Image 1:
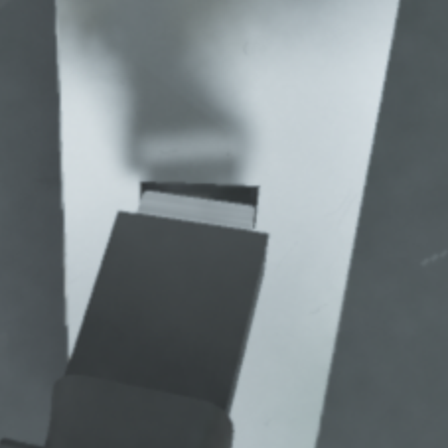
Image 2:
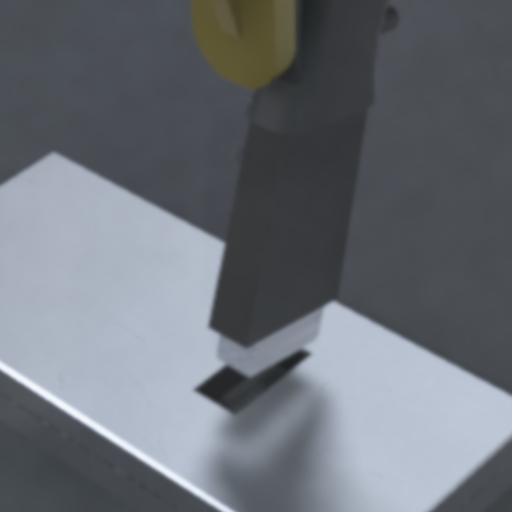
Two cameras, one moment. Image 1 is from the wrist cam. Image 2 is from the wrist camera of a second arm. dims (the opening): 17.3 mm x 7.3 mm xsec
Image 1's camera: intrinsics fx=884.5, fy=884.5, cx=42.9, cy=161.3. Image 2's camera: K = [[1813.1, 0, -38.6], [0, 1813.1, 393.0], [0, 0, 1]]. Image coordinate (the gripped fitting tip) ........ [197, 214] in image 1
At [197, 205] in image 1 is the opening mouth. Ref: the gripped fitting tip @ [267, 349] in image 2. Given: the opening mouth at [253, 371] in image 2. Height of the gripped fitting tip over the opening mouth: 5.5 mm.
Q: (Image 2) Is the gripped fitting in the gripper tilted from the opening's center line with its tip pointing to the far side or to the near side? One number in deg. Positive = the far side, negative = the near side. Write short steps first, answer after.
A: Tip at [267, 349]
50 mm back along its center line: [324, 34]
If it were straight, that would be at [282, 60]
The difference has a component of 33.1 px to the far side
At about 4.18 px/mm, that's 33.1 / 4.18 = 7.9 mm
Its tail end leans asin(7.9 / 50) = 9° that way, so its tip points to the near side
Final answer: -9
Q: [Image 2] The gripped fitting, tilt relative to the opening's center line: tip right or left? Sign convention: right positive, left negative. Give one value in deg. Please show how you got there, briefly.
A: Tip at [267, 349]
50 mm back along its center line: [324, 34]
If it were straight, that would be at [282, 60]
The difference has a component of 40.9 px right
At about 7.79 px/mm, that's 40.9 / 7.79 = 5.3 mm
Its tail end leans asin(5.3 / 50) = 6° that way, so its tip points left
Final answer: -6
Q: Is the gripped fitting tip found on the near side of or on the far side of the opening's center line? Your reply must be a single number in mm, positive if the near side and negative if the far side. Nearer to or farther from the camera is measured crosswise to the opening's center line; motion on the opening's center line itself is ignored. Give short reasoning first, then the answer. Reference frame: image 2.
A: Image 2: tip at [267, 349], opening at [253, 371]
Image 1: tip at [197, 214], opening at [197, 205]
Let g be the gap along the axis, d the offset away from image 2's camera, and s the offset to the right in image 2
s ≈ 1.9 mm
In image 2 it looks 3.3 mm out along the axis: 0.74 g + 0.67 d = 3.3
In image 1 it looks -0.1 mm across the axis (right is positive): -0.84 d - 0.54 s = -0.1
Solving: g = 5.5 mm, d = -1.1 mm
Final answer: 1.1
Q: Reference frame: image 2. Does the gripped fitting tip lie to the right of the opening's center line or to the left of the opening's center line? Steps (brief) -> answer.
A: Tip at [267, 349], opening at [253, 371]
Gap along the axis ≈ 5.5 mm
Pushed straight in, it lands at [265, 377]
Its miss has a component of 12.8 px right
Scale that way ≈ 6.75 px/mm
Offset = 12.8 / 6.75 = 1.9 mm
Final answer: right
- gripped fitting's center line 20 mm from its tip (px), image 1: [172, 304]
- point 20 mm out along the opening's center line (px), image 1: [202, 290]
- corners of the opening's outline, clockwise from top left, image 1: [142, 183], [257, 187], [252, 226], [141, 222]
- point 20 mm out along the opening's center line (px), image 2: [257, 268]
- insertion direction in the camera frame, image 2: [0.07, 0.73, 0.68]
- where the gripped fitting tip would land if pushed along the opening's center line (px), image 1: [196, 193]
